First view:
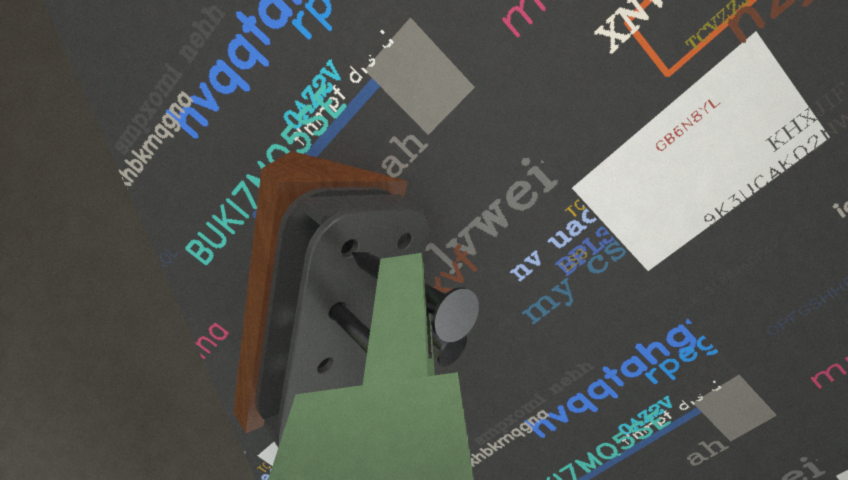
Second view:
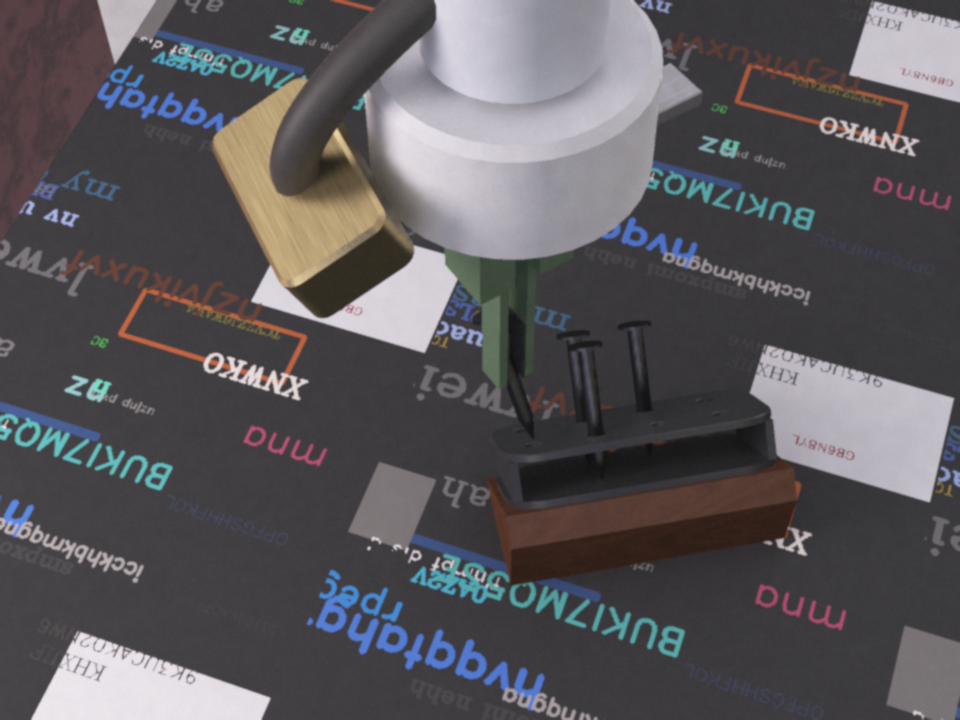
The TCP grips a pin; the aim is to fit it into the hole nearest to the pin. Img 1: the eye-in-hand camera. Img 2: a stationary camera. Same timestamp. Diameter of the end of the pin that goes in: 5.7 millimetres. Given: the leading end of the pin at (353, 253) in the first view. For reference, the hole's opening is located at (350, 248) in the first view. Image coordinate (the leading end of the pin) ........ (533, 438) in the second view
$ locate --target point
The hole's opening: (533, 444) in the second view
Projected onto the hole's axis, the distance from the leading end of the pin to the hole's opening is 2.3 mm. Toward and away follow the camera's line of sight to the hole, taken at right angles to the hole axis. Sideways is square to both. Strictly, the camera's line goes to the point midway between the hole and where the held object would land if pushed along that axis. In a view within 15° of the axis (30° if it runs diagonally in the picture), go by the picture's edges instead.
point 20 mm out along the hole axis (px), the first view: (389, 280)
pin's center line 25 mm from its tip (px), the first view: (396, 279)
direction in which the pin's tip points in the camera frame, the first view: [-0.58, -0.25, 0.77]
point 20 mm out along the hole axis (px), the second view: (525, 390)
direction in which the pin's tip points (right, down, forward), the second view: [0.32, 0.88, 0.36]
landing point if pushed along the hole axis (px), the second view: (534, 444)
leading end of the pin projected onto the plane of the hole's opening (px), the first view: (348, 249)

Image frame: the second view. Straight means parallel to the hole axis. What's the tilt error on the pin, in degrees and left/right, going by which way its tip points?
11° right

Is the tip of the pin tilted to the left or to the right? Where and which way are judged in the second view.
The tip is tilted to the right.

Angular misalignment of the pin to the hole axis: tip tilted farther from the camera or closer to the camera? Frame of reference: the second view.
farther

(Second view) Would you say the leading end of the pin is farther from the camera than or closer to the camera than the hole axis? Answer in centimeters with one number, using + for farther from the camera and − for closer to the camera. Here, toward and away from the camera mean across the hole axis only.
-0.05

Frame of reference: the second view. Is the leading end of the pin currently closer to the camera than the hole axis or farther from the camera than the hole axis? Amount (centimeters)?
0.05 cm closer

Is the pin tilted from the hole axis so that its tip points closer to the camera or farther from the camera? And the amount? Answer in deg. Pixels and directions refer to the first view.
14 deg farther

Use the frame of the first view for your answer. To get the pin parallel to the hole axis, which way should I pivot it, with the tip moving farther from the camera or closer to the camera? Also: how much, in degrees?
14 deg closer

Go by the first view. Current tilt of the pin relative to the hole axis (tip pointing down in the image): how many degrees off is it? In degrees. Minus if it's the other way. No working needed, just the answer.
4

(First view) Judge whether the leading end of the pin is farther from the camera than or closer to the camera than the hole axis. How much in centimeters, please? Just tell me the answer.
0.02 cm closer
